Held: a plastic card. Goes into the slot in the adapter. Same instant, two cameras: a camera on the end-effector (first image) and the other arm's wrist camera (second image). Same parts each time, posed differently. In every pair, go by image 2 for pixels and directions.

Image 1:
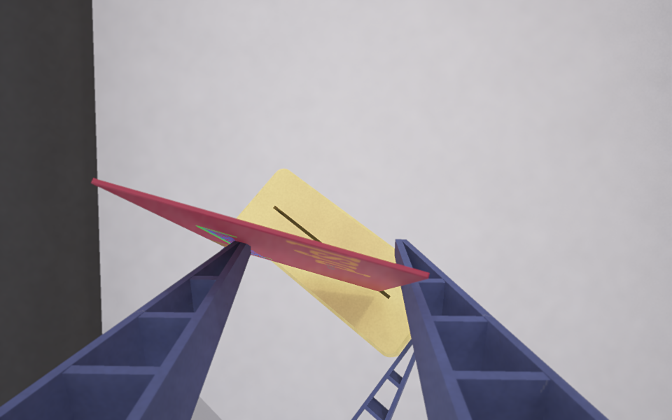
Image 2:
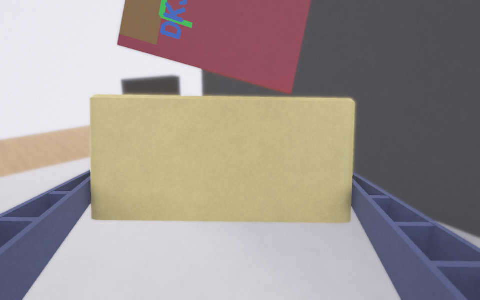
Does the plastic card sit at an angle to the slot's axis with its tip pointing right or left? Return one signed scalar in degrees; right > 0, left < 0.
-11
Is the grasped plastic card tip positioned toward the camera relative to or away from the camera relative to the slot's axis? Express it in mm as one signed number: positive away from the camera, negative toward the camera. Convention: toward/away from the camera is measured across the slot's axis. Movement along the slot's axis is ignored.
-10.9
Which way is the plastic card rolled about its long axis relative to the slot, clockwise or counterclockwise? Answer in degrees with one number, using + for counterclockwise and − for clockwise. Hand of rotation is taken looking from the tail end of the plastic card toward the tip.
23
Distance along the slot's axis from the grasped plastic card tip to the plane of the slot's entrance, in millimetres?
7.3 mm

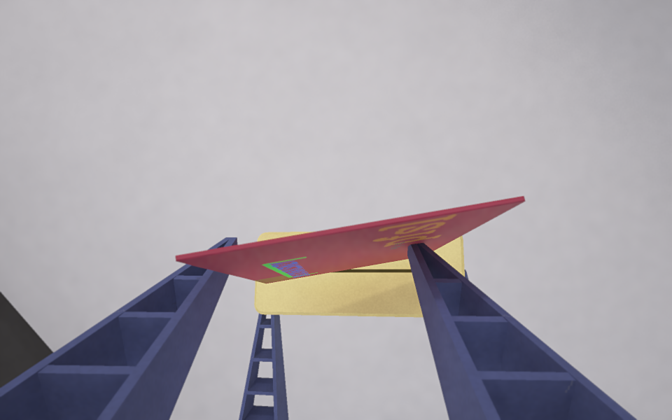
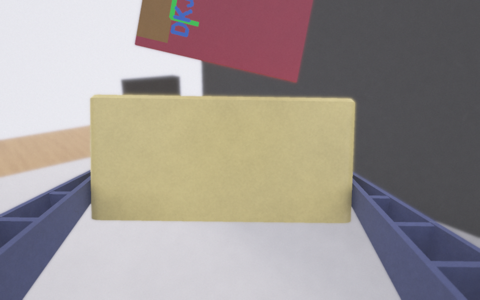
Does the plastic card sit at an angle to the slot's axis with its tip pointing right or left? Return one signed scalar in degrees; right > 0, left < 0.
-10
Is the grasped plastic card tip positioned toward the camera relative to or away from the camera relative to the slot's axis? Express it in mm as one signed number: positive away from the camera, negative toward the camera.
0.0
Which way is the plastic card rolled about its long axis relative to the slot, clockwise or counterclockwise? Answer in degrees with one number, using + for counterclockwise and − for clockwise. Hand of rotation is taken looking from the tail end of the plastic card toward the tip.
10
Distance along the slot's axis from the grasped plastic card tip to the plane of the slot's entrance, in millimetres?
11.7 mm

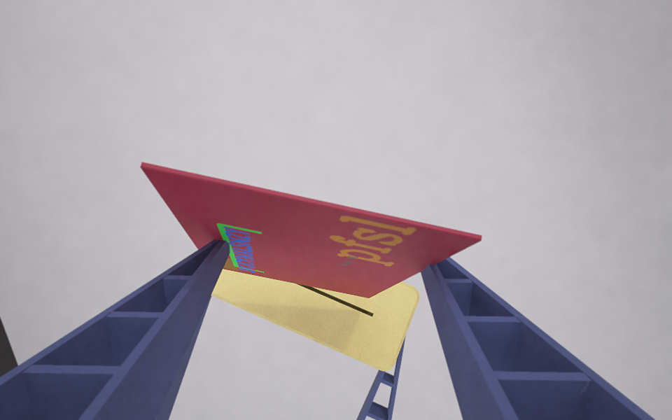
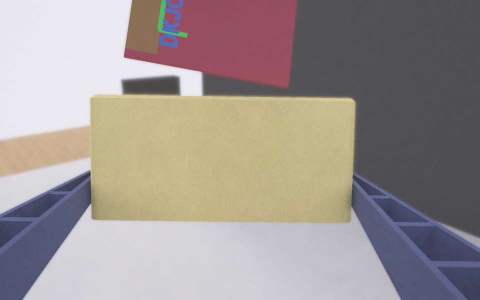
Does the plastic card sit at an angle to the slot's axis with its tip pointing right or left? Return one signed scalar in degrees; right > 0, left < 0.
-6
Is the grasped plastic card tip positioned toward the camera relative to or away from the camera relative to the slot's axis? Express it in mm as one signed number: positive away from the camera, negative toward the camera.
-0.3
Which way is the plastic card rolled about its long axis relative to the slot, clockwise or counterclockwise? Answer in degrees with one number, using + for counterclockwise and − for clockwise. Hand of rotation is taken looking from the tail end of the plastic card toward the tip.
12
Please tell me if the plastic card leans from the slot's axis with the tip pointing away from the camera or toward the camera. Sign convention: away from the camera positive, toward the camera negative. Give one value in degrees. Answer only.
-8
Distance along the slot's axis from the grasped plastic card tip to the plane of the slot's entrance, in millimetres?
8.8 mm

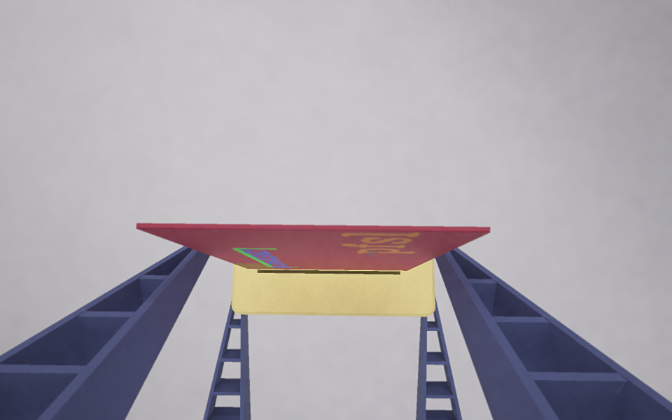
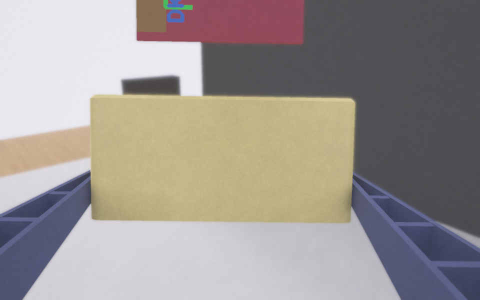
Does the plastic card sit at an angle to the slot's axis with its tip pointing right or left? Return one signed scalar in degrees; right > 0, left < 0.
0
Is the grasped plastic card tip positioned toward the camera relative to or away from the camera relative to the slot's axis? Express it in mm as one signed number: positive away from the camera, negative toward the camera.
0.0
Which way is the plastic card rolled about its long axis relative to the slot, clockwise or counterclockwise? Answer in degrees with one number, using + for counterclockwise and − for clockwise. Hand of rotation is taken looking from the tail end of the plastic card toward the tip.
0
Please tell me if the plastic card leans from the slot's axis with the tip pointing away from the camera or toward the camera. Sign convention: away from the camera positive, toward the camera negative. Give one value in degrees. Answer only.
0
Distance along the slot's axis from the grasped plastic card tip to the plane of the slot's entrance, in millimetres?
18.9 mm

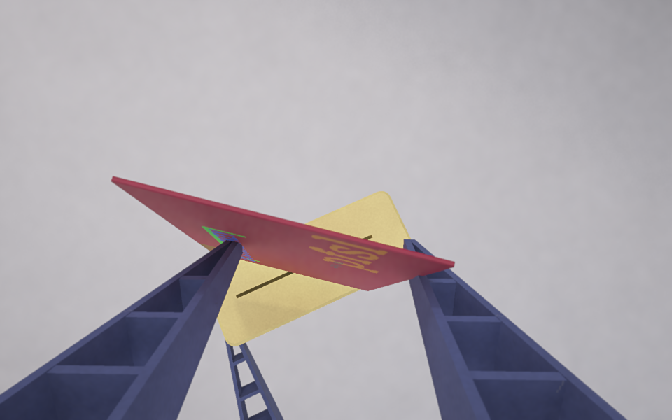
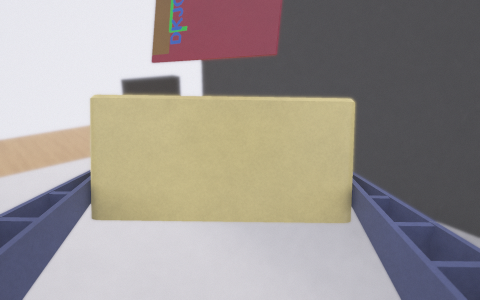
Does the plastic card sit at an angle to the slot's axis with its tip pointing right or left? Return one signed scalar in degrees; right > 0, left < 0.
-4
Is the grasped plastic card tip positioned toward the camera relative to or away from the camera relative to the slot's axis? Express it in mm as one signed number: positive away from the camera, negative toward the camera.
-0.4
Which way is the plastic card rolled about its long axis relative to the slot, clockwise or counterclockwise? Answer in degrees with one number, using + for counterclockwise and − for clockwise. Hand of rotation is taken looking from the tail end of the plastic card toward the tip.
-38
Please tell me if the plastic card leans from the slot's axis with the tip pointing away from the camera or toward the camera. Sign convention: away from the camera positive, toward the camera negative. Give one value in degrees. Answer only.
1
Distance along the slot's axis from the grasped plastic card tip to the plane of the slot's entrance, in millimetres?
13.1 mm
